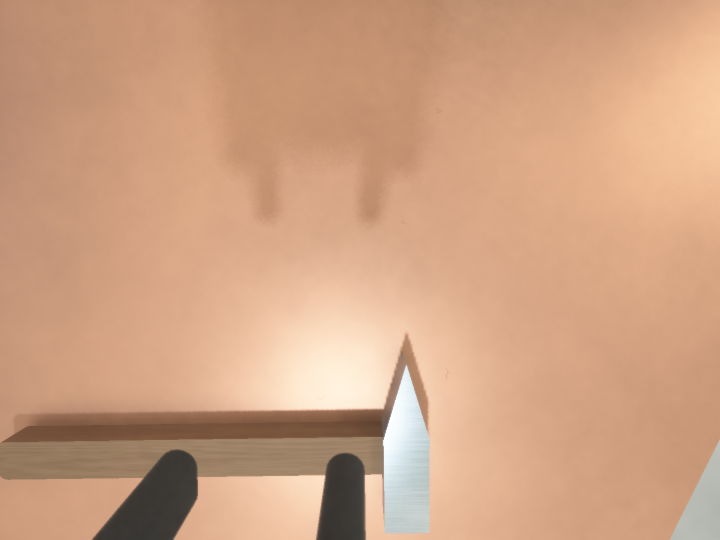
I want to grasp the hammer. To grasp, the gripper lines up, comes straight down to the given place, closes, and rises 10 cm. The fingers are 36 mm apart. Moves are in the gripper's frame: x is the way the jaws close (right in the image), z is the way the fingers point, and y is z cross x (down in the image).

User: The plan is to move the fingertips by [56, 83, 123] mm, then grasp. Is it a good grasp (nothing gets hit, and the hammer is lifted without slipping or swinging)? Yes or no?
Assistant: Yes

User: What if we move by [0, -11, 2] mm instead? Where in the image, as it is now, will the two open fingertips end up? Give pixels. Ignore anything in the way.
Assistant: [200, 437] and [326, 440]

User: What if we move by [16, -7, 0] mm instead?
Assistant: [256, 457] and [384, 460]

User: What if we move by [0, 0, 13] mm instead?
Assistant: [214, 454] and [329, 456]

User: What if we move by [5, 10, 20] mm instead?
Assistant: [238, 468] and [346, 470]

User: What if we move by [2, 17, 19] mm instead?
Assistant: [228, 490] and [336, 493]

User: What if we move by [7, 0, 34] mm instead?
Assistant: [253, 421] and [352, 423]
